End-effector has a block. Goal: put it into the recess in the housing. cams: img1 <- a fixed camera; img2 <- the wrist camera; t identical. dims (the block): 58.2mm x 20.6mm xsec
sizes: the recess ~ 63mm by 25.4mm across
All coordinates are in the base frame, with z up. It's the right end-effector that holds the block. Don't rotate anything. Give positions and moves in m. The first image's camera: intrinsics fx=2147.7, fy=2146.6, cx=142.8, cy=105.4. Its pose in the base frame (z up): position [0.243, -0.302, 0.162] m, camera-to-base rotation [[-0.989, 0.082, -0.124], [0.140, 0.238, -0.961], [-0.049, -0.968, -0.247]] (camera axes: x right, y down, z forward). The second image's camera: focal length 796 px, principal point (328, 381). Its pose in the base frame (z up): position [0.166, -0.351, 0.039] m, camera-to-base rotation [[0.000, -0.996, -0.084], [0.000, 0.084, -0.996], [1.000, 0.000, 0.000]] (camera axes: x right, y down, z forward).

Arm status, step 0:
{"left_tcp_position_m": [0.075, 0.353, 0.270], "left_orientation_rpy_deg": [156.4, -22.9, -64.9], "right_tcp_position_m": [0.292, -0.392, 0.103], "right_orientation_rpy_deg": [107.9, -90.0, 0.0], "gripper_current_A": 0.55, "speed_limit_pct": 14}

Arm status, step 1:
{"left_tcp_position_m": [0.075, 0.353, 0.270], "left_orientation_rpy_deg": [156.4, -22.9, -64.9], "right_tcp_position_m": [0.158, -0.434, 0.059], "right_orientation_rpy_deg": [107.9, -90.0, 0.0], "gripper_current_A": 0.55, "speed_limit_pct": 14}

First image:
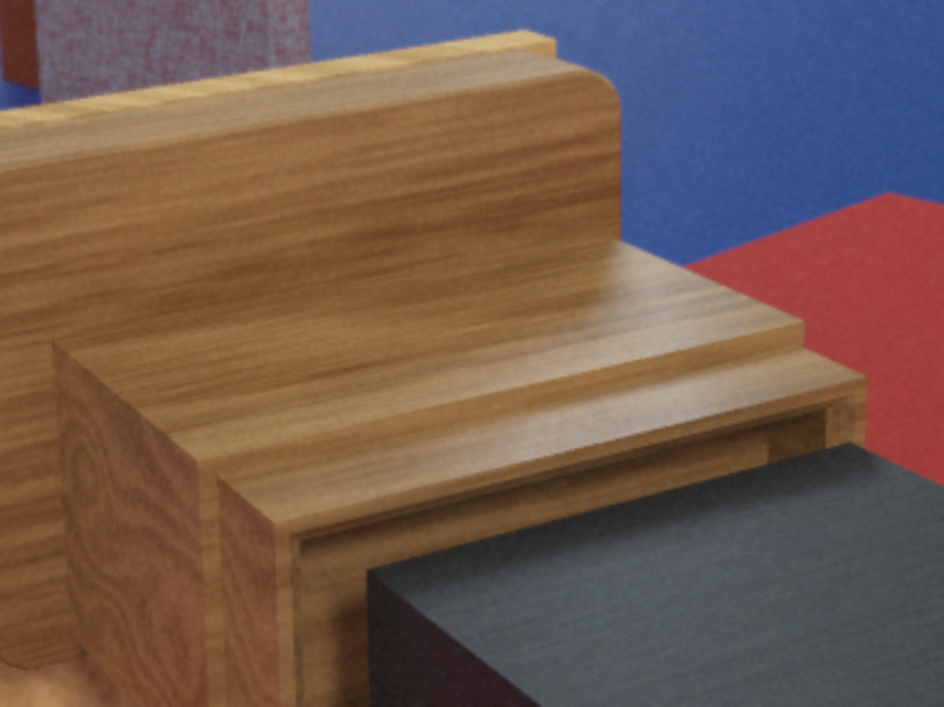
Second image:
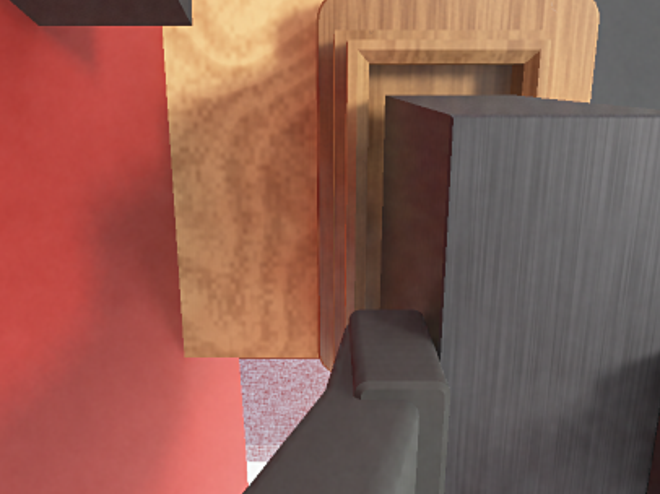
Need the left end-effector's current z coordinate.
0.270
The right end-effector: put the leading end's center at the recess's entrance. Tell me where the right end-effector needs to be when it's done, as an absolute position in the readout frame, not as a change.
[0.161, -0.435, 0.059]
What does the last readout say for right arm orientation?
[107.9, -90.0, 0.0]
